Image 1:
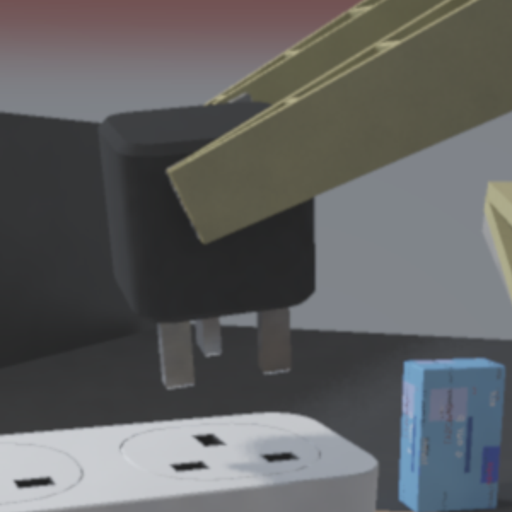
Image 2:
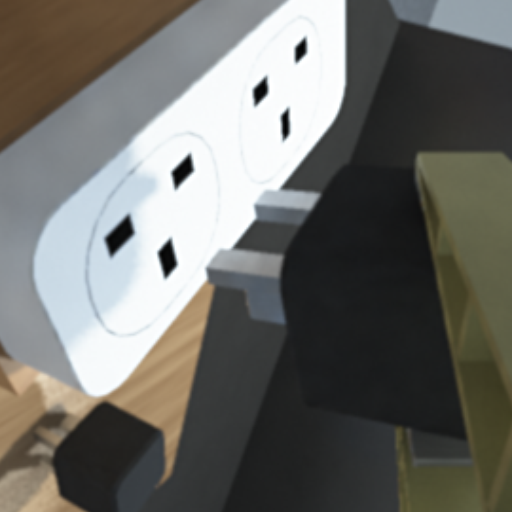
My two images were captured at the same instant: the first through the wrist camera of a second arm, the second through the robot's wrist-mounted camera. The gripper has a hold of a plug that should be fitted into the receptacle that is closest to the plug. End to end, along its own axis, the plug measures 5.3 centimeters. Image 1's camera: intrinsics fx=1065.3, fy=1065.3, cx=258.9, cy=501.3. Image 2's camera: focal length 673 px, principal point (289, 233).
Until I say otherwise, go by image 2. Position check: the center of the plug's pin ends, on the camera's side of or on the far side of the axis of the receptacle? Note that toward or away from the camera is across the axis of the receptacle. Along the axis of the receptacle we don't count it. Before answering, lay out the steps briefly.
Image 2: tip at (244, 270), receptacle at (161, 234)
Image 1: tip at (216, 361), receptacle at (220, 449)
Let g be the gap along the axis, d the offset away from image 2's camera, and s the offset downward in image 2
s ≈ 1.2 mm
In image 2 it looks 18.4 mm out along the axis: 0.85 g + 0.53 d = 18.4
In image 1 it looks -1.2 mm across the axis (right is positive): -0.86 d + 0.51 s = -1.2
Solving: g = 20.3 mm, d = 2.1 mm
Answer: far side
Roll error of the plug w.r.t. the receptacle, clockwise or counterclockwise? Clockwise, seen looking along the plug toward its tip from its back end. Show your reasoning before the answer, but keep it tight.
Across its tip, its midline runs from (234, 224) to (253, 312)
Matched to the receptacle, that would run from (231, 228) to (255, 307)
So it's rolled about 7° clockwise
Answer: clockwise
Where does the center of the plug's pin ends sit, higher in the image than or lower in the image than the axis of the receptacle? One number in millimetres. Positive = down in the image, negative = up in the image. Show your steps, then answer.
Tip at (244, 270), receptacle at (161, 234)
Gap along the axis ≈ 20.3 mm
Pushed straight in, it lands at (164, 241)
Its miss has a component of 5.7 px down in the image
Scale that way ≈ 4.6 px/mm
Offset = 5.7 / 4.6 = 1.2 mm
Answer: +1.2
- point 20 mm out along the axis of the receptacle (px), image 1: (222, 365)
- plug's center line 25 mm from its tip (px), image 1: (210, 254)
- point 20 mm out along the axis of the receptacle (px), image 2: (240, 262)
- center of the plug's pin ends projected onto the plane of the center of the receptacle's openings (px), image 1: (215, 446)
